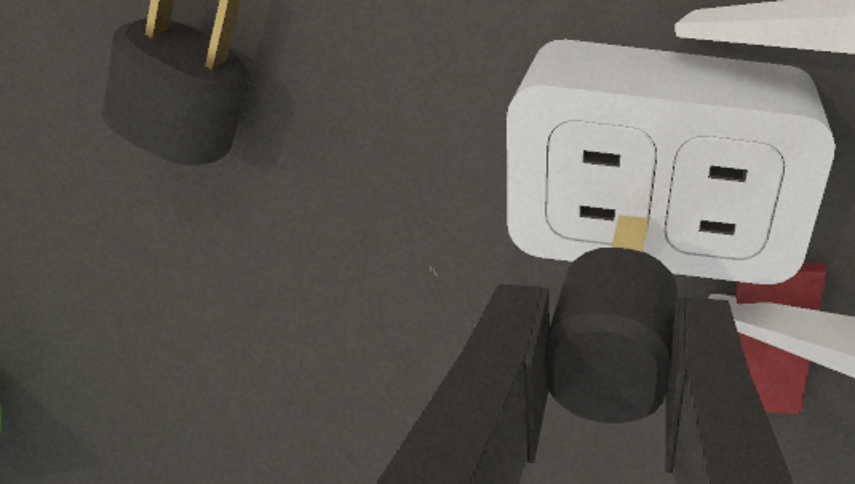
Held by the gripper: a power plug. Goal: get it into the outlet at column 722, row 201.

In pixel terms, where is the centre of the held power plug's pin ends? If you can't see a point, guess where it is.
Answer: [631, 243]
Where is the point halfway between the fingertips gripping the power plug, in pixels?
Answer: [610, 342]
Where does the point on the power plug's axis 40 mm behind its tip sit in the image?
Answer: [606, 370]
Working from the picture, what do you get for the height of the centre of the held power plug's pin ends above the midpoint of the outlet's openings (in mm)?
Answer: 1.5 mm
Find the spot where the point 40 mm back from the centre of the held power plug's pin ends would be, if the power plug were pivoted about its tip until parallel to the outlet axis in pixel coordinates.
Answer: [615, 365]
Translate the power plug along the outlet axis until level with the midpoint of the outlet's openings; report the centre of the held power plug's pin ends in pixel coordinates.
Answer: [632, 240]
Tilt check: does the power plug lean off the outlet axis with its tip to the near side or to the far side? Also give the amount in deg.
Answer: near side, 2 deg
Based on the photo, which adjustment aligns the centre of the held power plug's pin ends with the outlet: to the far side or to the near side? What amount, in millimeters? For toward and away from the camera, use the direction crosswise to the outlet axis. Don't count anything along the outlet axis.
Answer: near side, 10.3 mm
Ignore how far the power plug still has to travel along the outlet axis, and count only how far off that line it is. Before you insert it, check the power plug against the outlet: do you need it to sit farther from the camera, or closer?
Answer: Closer
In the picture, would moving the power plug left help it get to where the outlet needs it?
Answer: No
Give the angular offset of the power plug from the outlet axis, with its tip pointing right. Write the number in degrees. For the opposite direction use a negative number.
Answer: +2
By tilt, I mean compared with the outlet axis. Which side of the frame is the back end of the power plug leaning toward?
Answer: Left
